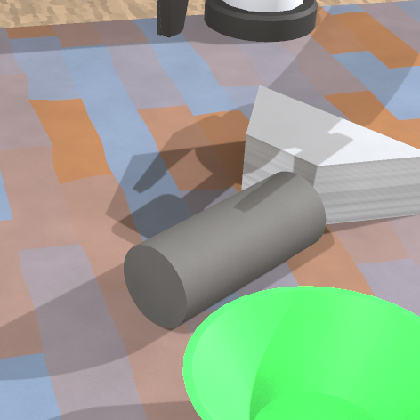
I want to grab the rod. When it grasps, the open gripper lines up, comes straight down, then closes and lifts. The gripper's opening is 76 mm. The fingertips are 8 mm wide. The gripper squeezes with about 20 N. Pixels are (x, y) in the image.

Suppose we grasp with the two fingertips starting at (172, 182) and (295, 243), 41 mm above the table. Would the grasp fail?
Yes
